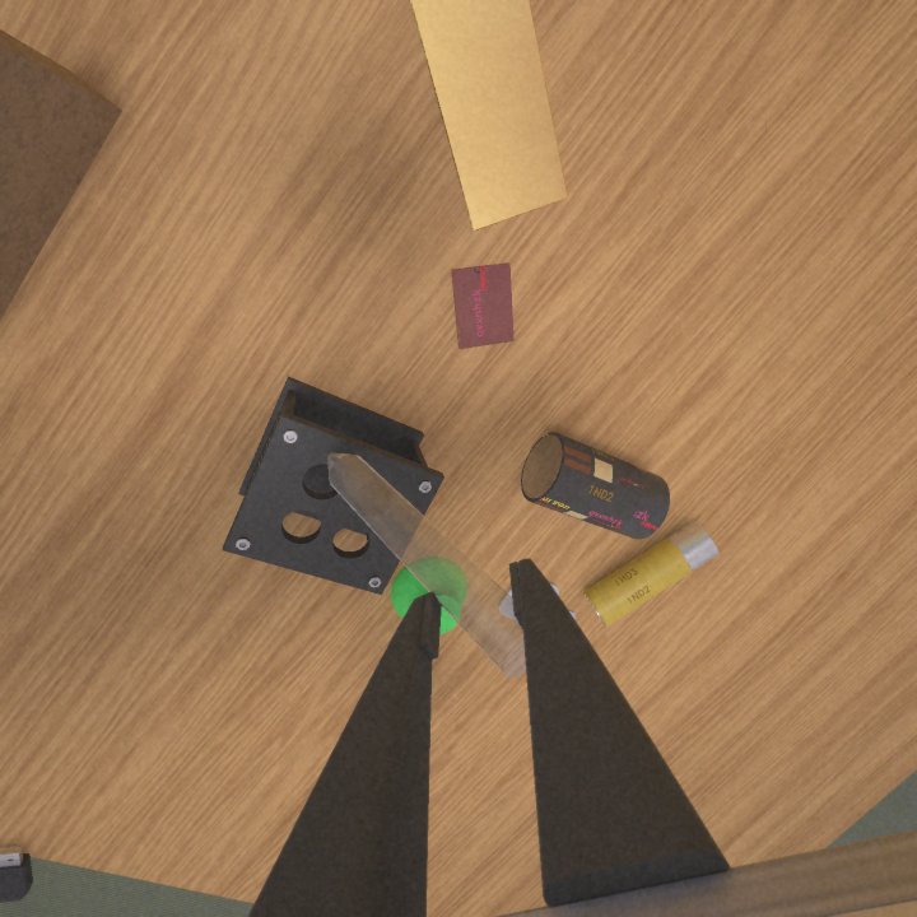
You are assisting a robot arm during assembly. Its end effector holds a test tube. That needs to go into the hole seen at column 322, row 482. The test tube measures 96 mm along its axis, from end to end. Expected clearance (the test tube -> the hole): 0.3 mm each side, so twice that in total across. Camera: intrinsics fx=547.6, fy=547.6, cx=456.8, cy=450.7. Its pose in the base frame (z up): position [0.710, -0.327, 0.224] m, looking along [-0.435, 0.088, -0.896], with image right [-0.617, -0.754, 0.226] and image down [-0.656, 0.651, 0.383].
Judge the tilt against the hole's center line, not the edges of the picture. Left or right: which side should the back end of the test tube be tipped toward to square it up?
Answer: Left
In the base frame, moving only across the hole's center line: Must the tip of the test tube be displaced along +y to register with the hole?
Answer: yes
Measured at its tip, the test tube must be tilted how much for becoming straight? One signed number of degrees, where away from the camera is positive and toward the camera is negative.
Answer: +6°
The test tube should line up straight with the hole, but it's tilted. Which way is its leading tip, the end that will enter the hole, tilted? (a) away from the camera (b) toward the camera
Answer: b
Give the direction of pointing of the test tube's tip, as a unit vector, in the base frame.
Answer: [0.34, 0.23, -0.91]
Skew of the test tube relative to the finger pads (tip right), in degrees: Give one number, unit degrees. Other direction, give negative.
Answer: -31
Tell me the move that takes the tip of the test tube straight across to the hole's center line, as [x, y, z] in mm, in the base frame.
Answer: [-5.6, 9.8, 0.0]
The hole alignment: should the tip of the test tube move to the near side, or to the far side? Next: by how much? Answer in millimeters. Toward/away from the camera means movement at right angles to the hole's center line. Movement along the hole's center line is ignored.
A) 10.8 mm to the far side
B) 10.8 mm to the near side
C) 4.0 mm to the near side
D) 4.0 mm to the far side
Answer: A
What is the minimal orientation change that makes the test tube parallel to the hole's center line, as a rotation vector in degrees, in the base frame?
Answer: [-13, 20, 0]
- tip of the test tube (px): (332, 457)
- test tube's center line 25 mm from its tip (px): (367, 492)
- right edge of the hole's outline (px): (342, 481)
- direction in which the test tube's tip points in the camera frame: [-0.59, -0.42, 0.69]
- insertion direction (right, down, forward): [-0.23, -0.38, 0.90]
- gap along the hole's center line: 3.4 mm
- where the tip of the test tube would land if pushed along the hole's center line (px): (331, 453)
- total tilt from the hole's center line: 24 degrees
